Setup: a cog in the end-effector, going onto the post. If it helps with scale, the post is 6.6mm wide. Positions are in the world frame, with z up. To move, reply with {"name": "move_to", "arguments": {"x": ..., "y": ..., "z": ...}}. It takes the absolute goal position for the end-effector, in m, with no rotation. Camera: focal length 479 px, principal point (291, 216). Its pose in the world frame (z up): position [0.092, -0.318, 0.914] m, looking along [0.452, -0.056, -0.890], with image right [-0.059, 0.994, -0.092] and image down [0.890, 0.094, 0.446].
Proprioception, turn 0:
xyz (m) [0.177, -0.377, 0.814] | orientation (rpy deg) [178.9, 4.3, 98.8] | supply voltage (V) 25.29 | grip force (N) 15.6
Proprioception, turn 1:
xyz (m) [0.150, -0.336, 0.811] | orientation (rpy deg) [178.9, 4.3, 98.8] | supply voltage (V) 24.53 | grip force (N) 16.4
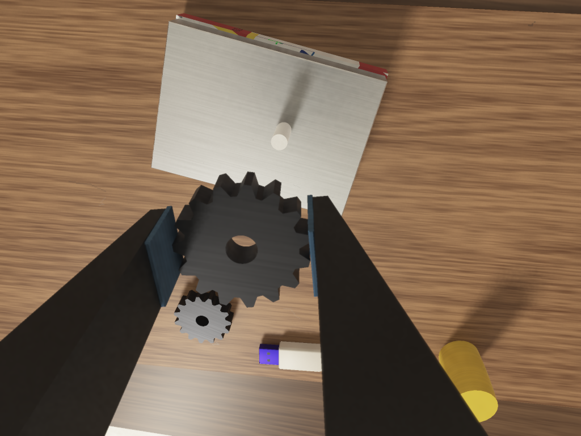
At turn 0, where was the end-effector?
[0.177, -0.377, 0.814]

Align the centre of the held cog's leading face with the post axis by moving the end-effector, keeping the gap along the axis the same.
{"name": "move_to", "arguments": {"x": 0.150, "y": -0.336, "z": 0.811}}

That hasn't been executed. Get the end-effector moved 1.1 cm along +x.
{"name": "move_to", "arguments": {"x": 0.161, "y": -0.336, "z": 0.811}}
